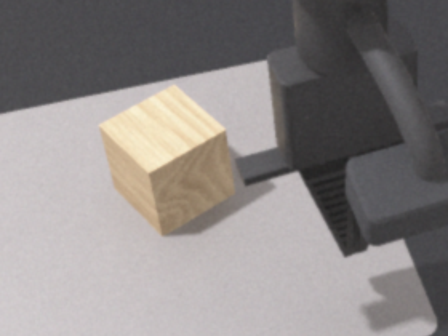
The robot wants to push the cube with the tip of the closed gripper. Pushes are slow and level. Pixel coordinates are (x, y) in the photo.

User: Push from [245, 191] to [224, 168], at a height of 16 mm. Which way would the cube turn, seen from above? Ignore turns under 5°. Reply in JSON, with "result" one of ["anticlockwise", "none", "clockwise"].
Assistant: {"result": "anticlockwise"}
